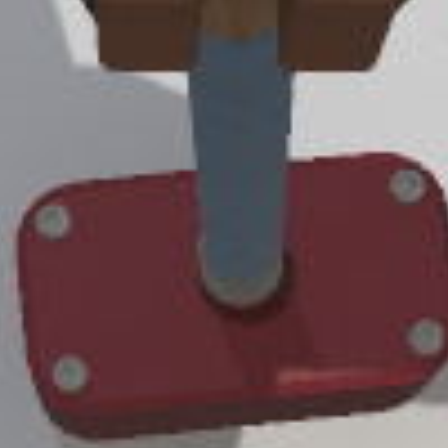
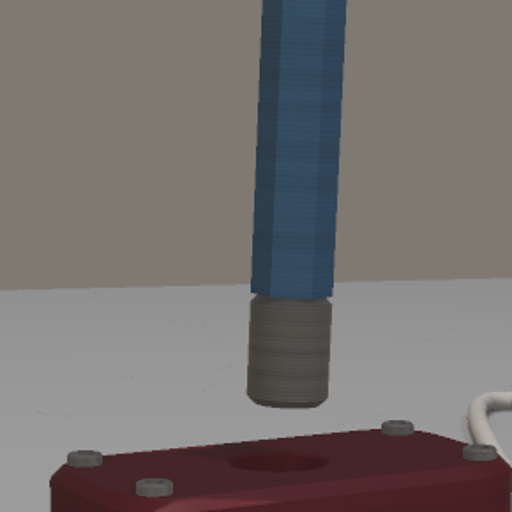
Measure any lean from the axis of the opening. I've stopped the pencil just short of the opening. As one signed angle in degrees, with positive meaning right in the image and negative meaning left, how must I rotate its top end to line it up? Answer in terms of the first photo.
3°
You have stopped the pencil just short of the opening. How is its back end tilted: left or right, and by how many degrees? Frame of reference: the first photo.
Left, 3°
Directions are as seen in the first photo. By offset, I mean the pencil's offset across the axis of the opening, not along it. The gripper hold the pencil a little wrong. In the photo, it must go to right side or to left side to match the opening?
Right side
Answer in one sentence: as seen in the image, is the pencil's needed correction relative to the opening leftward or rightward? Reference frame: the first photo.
Its needed correction is rightward.
